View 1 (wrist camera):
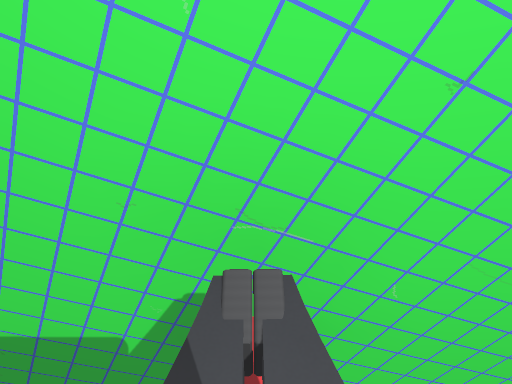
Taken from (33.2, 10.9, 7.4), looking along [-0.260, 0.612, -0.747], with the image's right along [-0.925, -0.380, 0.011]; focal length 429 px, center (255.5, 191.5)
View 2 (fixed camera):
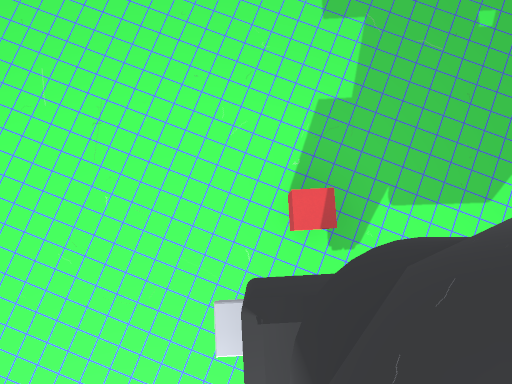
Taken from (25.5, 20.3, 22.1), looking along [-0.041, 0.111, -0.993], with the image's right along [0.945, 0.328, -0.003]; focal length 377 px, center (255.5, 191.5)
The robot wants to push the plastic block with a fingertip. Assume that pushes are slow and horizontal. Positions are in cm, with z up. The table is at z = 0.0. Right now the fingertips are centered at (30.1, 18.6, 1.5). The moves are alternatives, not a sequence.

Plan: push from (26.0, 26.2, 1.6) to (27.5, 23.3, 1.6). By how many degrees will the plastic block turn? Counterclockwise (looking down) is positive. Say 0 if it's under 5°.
0

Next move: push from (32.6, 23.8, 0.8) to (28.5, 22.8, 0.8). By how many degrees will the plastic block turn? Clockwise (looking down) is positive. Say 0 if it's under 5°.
0

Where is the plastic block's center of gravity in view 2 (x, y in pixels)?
(310, 210)

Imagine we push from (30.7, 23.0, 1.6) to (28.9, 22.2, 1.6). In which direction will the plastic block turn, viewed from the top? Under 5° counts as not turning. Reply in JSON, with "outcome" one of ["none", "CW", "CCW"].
{"outcome": "CW"}

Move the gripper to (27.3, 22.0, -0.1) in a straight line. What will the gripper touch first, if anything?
The plastic block

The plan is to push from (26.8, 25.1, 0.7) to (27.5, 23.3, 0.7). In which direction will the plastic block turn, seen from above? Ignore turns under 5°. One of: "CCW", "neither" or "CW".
neither

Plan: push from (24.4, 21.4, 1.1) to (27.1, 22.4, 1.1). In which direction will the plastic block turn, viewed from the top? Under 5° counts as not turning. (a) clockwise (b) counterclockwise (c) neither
c

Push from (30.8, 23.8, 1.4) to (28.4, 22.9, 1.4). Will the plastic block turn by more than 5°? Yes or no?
No

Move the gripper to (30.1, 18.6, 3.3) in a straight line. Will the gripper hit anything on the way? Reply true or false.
false

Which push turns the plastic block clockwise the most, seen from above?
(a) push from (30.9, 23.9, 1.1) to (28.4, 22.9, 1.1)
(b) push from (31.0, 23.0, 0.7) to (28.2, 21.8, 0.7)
(b)

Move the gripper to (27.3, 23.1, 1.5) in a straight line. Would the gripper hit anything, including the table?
Yes.

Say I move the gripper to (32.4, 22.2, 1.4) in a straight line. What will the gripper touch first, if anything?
Nothing
